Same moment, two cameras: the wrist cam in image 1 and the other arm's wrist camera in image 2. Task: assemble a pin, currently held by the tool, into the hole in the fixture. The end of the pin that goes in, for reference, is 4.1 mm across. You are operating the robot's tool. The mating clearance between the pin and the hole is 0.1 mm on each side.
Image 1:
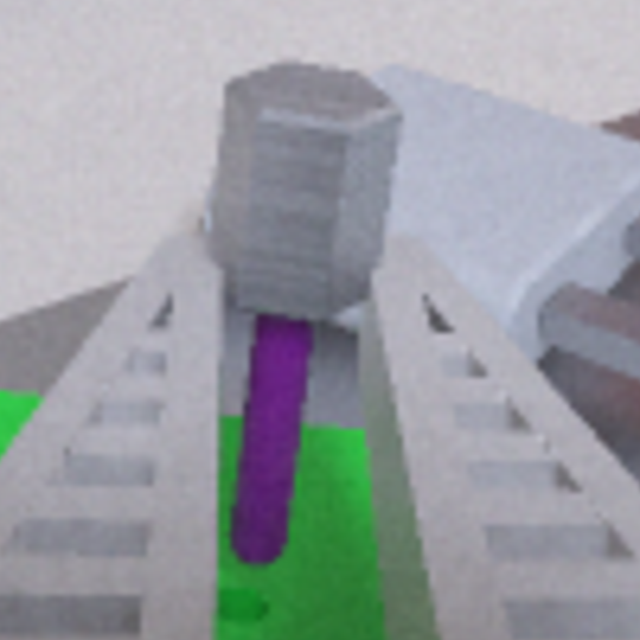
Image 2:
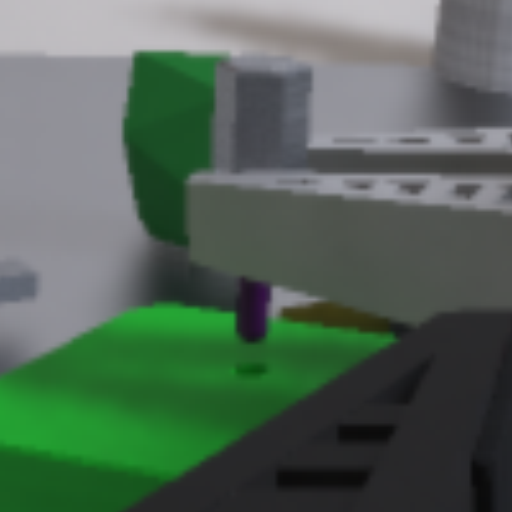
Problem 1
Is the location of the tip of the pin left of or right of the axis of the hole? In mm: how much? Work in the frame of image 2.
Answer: 0 mm
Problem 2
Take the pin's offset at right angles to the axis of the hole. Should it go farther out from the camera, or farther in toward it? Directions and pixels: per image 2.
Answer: Farther in toward the camera, 1 mm.
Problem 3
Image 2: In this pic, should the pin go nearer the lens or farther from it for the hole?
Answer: Nearer
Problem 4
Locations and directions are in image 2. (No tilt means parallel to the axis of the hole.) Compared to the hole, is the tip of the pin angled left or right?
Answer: Left.
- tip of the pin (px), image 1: [254, 560]
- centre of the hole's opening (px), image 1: [238, 603]
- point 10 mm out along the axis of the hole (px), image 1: [248, 475]
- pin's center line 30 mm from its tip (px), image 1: [305, 164]
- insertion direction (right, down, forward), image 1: [-0.07, 0.96, 0.28]
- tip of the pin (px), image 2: [251, 342]
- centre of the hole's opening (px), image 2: [251, 369]
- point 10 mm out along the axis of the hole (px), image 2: [249, 291]
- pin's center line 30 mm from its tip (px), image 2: [262, 103]
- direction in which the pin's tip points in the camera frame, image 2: [-0.08, 0.98, 0.19]
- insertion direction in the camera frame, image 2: [-0.02, 0.98, 0.21]
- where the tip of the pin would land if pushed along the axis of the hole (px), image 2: [251, 367]
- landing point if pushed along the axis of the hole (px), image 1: [251, 601]
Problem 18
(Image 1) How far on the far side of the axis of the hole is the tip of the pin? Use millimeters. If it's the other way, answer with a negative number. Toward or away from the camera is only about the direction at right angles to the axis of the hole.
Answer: 0
